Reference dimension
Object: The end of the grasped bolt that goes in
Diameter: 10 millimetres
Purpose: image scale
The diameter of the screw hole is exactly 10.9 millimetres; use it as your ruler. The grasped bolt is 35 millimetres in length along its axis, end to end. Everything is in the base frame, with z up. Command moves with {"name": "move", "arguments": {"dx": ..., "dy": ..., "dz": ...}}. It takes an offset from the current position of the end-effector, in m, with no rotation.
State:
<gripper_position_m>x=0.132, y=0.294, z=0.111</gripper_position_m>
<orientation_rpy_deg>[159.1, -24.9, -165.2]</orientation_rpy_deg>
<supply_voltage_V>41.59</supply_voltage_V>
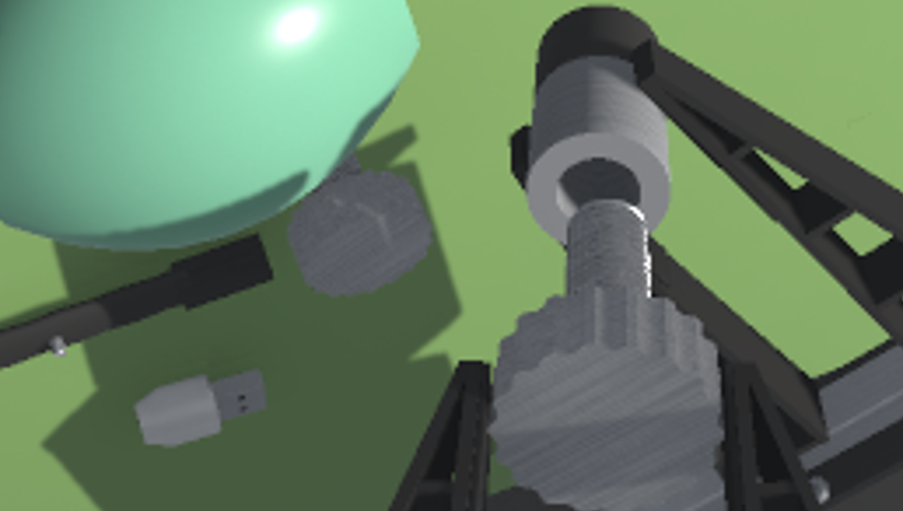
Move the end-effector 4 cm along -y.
{"name": "move", "arguments": {"dx": 0.000, "dy": -0.040, "dz": 0.000}}
